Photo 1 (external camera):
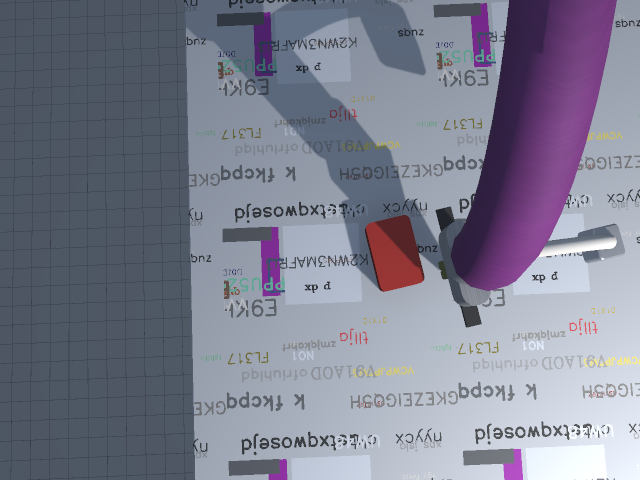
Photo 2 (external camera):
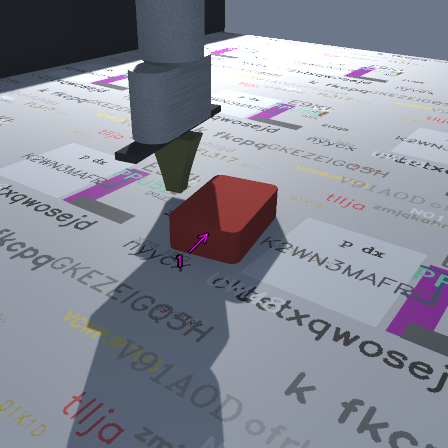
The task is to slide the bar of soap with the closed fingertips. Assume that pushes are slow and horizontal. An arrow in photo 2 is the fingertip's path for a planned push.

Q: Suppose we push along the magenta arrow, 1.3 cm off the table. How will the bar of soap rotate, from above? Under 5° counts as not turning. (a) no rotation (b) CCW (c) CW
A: a
